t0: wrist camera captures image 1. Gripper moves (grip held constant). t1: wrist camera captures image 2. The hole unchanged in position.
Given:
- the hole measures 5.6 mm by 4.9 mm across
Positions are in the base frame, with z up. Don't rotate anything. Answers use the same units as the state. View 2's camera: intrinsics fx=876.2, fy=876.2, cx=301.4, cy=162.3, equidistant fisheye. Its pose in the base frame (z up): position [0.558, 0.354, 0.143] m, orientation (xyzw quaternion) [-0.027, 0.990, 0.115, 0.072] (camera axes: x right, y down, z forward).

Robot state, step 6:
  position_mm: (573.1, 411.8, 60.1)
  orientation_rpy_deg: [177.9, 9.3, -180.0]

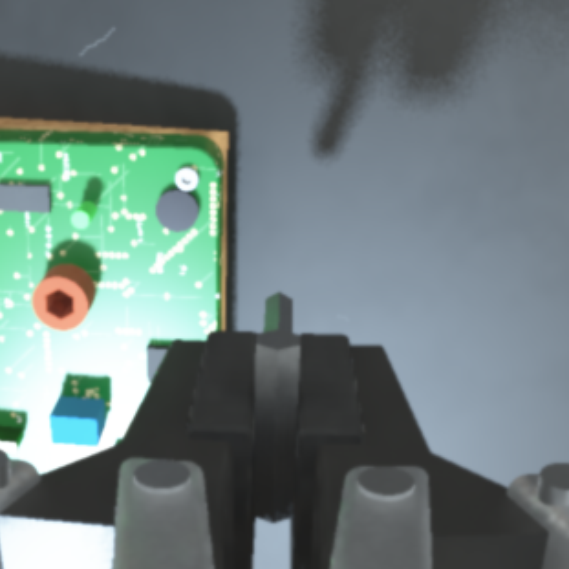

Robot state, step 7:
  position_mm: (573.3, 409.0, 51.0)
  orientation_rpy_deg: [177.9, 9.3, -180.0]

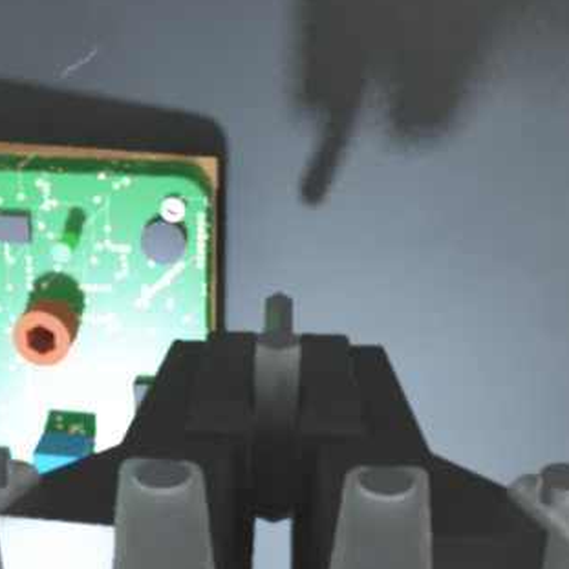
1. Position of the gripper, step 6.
(573.1, 411.8, 60.1)
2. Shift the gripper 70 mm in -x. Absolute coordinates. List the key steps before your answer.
Now at (573.3, 409.0, 51.0)
Move by (-70.0, 0.0, 0.0)
x: 573.3 - 70.0 = 503.3
y: 409.0 + 0.0 = 409.0
z: 51.0 + 0.0 = 51.0
=> (503.3, 409.0, 51.0)
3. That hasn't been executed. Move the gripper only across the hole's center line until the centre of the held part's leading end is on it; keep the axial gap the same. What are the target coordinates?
(612.4, 418.5, 57.4)
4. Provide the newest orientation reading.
[177.9, 9.3, -180.0]
